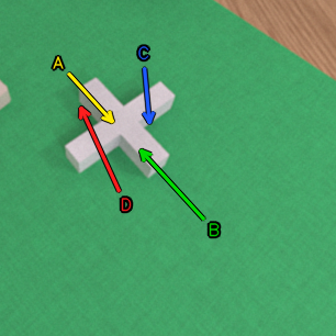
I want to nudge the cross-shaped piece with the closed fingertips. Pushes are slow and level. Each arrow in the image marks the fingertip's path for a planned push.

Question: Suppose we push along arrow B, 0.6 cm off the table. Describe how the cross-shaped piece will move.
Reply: It slides along with almost no turn.
